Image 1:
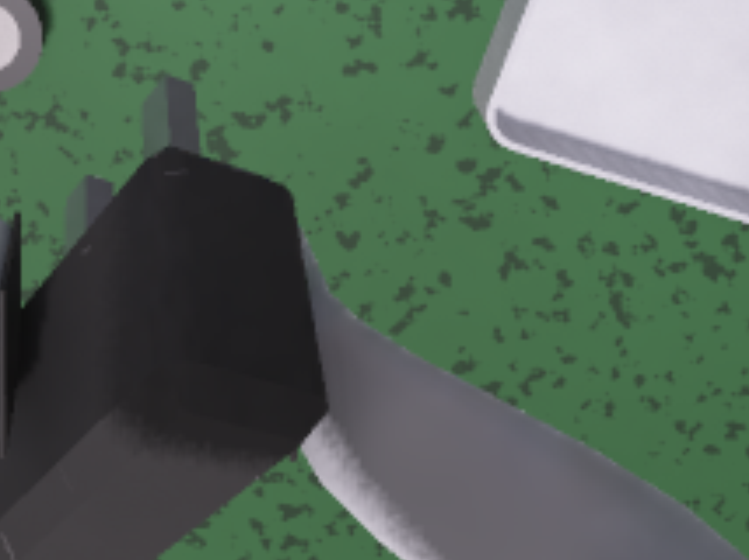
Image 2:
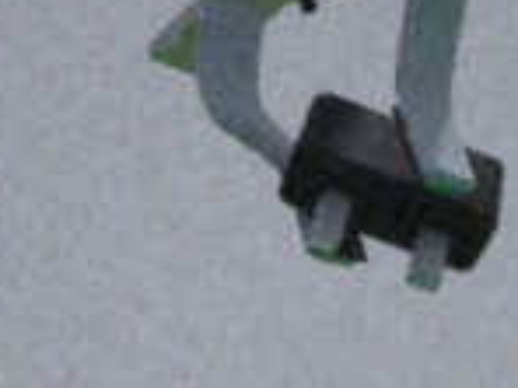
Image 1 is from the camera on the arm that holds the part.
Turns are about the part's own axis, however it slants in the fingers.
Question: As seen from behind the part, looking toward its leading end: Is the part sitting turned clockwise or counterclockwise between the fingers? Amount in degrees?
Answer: clockwise, 27°
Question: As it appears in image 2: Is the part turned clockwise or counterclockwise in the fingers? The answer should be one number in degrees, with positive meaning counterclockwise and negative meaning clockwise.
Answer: 27
